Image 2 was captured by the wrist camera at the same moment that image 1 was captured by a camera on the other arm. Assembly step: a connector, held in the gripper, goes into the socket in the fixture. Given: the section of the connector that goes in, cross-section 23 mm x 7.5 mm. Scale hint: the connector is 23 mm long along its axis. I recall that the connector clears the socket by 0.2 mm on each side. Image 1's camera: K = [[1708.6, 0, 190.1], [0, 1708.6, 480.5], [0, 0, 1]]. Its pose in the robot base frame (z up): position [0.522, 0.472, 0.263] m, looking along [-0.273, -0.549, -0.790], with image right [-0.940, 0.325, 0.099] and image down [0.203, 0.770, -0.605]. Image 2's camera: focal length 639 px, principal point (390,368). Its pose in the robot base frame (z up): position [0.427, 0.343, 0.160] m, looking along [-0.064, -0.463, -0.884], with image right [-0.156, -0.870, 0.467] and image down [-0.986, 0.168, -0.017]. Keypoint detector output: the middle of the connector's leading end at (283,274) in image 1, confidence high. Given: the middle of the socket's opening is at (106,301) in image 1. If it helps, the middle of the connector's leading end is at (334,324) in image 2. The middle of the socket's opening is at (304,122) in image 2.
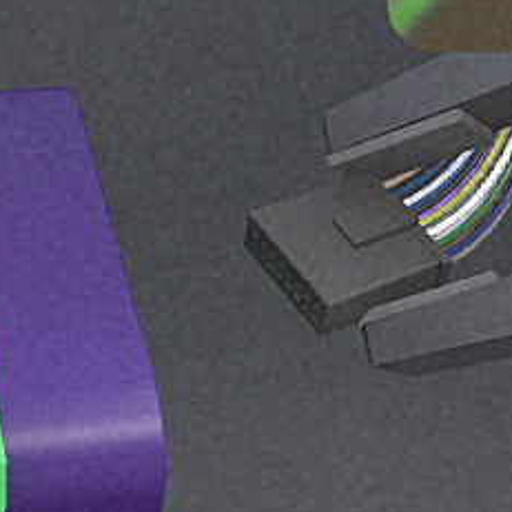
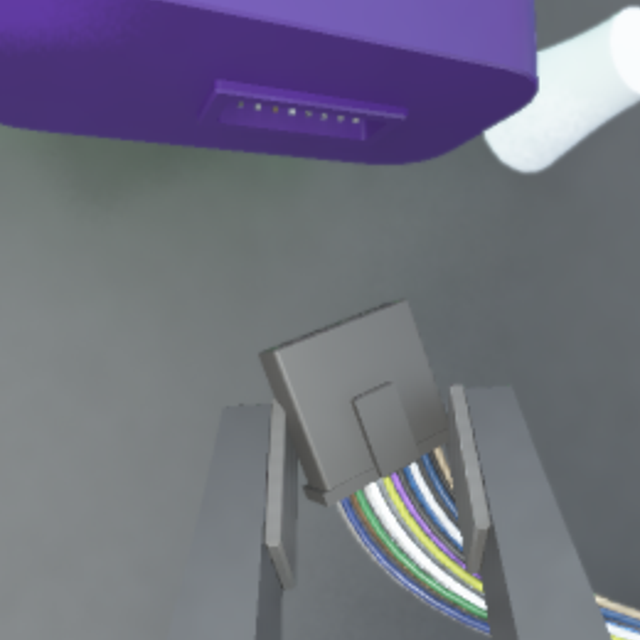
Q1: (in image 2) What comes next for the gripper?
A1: Tilt the connector's rear end 17 degrees left and 7 degrees towards the camera, pivoting on its leading end. Shift the connector 3 mm left and 3 mm towards the camera. Then push it straight in.

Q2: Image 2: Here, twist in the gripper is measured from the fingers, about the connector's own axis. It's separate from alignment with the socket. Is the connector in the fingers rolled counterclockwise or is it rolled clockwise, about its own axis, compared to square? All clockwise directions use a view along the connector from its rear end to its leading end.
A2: Clockwise

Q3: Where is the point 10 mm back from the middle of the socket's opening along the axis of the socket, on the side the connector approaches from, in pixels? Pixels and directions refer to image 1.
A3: (171,295)

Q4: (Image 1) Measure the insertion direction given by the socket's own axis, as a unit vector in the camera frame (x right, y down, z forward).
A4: [-0.97, 0.12, -0.21]

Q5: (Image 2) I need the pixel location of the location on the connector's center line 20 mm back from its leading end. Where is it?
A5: (379,448)

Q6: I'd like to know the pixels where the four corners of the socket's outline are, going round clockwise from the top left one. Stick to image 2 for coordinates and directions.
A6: (229,100), (388,122), (365,140), (215,122)

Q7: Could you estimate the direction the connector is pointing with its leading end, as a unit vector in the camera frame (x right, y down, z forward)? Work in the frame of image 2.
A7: [-0.33, -0.93, -0.15]

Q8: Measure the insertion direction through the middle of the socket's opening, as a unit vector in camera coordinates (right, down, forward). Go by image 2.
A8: [-0.06, -1.00, -0.01]

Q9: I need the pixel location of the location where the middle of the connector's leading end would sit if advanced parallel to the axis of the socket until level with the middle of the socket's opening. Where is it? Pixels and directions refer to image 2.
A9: (322,128)

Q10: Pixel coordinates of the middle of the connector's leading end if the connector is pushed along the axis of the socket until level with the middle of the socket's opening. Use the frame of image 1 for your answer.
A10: (101,291)

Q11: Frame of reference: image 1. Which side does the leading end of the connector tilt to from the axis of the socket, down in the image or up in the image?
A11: Down

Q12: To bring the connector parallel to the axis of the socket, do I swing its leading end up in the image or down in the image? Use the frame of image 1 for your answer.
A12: Up

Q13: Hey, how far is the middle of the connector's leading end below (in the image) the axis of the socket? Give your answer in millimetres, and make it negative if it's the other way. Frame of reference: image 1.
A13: -2

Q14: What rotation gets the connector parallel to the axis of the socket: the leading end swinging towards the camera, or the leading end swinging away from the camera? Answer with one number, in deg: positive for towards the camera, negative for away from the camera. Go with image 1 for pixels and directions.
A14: -12
